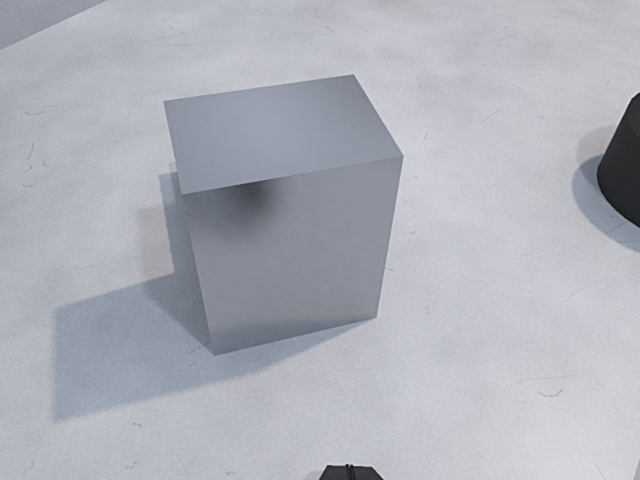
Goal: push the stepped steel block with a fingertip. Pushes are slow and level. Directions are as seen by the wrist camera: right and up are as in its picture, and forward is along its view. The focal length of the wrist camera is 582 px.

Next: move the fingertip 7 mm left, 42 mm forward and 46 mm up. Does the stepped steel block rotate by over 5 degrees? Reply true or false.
true

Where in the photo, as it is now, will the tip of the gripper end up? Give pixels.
(320, 283)

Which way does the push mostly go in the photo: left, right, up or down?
up
